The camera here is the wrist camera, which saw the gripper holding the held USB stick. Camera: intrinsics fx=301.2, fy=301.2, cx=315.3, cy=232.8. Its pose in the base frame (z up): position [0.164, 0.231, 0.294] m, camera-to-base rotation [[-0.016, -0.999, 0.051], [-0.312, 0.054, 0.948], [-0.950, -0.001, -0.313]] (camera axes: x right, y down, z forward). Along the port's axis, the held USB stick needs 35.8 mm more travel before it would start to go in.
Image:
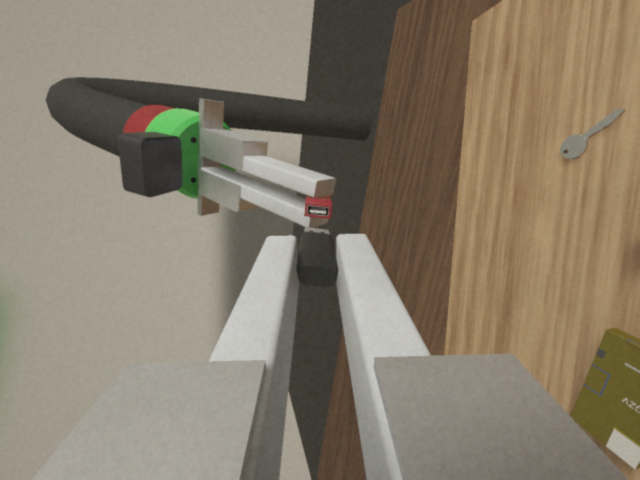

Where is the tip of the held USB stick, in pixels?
[316, 232]
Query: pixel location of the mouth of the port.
[318, 210]
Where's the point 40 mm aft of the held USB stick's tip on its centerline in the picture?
[317, 264]
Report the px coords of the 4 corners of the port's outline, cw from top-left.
[308, 205], [328, 207], [327, 215], [307, 213]
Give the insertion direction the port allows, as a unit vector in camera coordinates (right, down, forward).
[0.01, -0.34, 0.94]
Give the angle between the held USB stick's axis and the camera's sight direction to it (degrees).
17°
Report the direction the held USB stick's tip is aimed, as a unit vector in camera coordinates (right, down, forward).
[-0.01, -0.30, 0.95]
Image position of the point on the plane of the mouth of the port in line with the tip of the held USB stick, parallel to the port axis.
[316, 213]
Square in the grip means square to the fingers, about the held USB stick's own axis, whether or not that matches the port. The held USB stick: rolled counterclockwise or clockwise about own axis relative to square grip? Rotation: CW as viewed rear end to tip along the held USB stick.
Clockwise
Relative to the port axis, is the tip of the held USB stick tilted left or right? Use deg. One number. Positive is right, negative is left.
-1
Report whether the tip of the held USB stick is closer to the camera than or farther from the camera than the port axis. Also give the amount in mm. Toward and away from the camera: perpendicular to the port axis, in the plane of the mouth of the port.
Farther, 1.4 mm
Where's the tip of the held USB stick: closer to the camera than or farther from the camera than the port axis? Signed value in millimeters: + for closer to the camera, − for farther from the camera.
-1.4
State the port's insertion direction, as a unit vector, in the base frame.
[0.38, 0.87, -0.30]
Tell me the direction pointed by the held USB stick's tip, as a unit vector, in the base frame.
[0.35, 0.89, -0.29]
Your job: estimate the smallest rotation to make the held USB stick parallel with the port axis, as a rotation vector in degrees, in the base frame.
[-1, 0, -2]
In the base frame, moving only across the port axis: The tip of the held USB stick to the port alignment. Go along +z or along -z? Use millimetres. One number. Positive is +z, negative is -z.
-0.5
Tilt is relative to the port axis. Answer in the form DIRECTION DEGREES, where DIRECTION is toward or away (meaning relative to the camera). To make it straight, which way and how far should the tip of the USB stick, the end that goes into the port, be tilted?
toward 2
